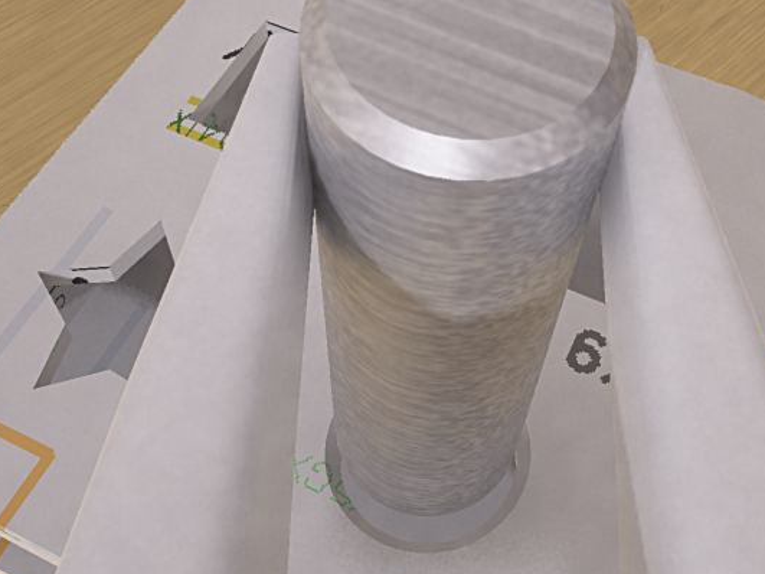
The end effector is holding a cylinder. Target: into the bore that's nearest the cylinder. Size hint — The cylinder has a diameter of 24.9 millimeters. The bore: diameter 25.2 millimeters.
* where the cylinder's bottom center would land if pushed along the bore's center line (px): [427, 449]
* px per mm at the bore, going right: 7.1
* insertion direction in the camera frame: [0.00, 0.64, 0.77]
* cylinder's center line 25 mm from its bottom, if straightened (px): [424, 336]
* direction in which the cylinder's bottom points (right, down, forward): [-0.05, 0.55, 0.83]
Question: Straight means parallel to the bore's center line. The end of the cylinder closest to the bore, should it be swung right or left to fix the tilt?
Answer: It should be swung right.
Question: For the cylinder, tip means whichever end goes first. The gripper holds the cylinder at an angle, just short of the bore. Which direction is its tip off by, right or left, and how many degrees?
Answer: Left, 2 degrees
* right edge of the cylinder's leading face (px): [503, 424]
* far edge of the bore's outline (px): [425, 367]
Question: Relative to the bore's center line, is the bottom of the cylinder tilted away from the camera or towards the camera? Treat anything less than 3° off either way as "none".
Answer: away
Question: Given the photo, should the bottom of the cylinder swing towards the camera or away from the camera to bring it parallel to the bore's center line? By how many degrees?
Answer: 6° towards
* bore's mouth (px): [427, 449]
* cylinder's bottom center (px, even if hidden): [427, 426]
